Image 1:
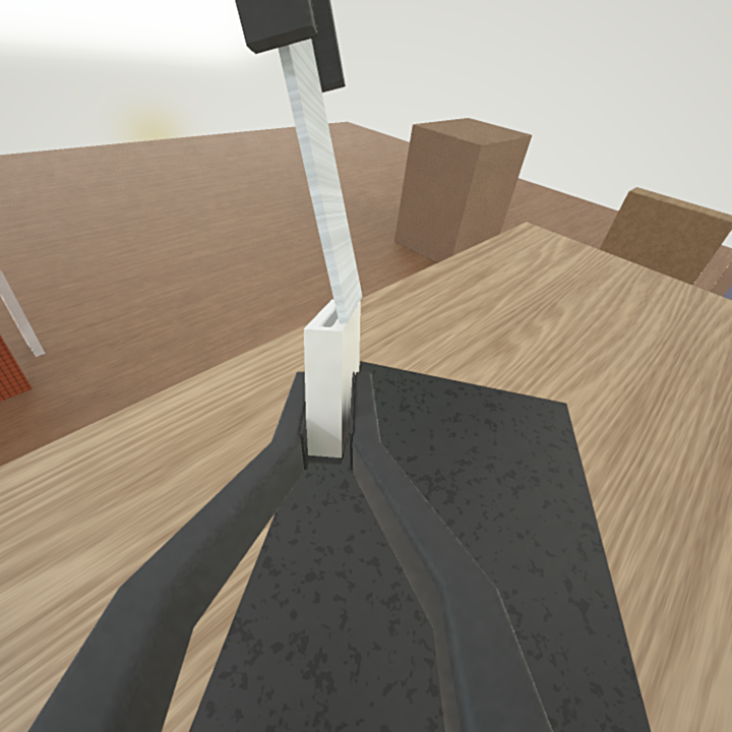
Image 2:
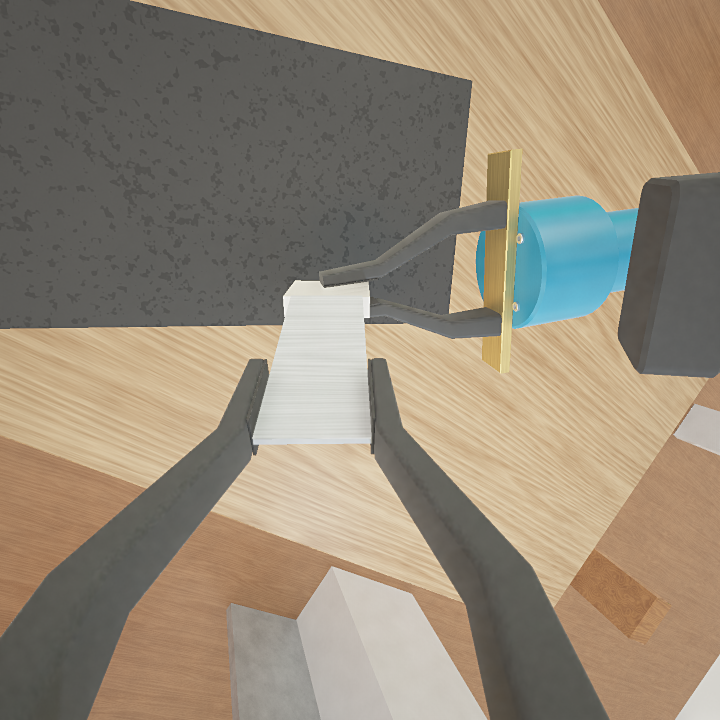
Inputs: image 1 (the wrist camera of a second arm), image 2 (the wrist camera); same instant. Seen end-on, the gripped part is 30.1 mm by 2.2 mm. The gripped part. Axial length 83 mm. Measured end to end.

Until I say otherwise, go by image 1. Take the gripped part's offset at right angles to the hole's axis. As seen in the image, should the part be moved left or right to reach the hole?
Left
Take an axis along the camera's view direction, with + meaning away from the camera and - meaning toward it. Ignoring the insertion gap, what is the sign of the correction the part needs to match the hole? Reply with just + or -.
+
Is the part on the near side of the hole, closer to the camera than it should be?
Yes
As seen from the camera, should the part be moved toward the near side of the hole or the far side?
far
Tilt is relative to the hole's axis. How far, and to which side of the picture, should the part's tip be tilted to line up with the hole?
12° to the left
